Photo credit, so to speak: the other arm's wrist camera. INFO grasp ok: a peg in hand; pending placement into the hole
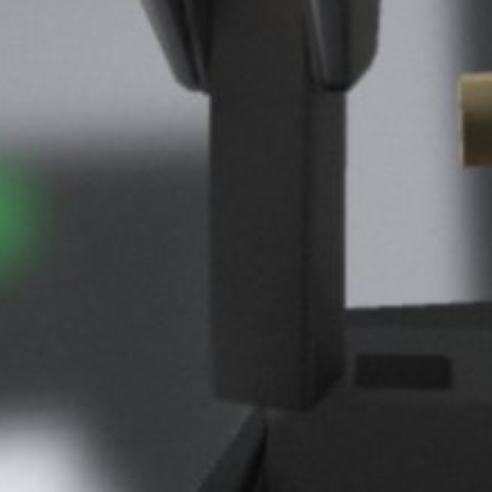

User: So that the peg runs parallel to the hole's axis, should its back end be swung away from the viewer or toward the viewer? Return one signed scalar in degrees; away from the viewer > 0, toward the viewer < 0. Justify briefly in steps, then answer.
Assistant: If it were straight, the peg would be seen about 70° from end-on
It's seen about 69° from end-on
Its back end leans 70 - 69 = 1° toward the viewer, so its tip points away from the viewer
So: 1

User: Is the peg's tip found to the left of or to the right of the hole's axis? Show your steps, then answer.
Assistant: Tip at [280, 387], hole at [402, 370]
Gap along the axis ≈ 0.3 mm
Pushed straight in, it lands at [280, 390]
Its miss has a component of 121.7 px to the left
Scale that way ≈ 9.41 px/mm
Offset = 121.7 / 9.41 = 12.9 mm
So: Left

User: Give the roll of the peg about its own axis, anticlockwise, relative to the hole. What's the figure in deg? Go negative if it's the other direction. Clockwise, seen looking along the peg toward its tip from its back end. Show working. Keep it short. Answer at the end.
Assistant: Across its tip, its midline runs from [231, 381] to [330, 392]
Matched to the hole, that would run from [226, 386] to [333, 387]
So it's rolled about 13° clockwise
So: -13

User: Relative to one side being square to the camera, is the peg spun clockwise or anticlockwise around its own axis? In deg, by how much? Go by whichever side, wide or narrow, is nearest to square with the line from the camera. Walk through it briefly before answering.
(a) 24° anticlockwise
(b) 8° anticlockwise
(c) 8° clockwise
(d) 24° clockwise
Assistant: Across its tip, its midline runs from [231, 381] to [330, 392]
Square to the camera, that would run from [225, 390] to [334, 384]
So it's rolled about 24° clockwise
So: d

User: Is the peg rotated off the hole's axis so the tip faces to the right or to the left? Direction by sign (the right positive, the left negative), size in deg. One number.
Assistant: 1

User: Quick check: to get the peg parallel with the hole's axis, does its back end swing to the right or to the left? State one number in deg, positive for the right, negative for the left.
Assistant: 1

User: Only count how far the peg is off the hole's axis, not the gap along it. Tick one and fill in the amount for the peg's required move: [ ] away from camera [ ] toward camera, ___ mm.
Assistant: Away from camera, 5.5 mm

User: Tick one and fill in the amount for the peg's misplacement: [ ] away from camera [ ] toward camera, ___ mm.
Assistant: Toward camera, 5.5 mm

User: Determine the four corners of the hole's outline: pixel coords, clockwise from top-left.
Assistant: [356, 353], [450, 355], [456, 390], [347, 387]

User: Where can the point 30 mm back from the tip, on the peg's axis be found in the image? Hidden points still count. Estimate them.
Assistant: [280, 92]

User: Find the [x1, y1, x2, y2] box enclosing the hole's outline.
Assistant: [347, 353, 456, 390]

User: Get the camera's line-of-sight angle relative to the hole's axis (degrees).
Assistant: 71°

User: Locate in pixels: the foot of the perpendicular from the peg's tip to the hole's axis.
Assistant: [402, 367]
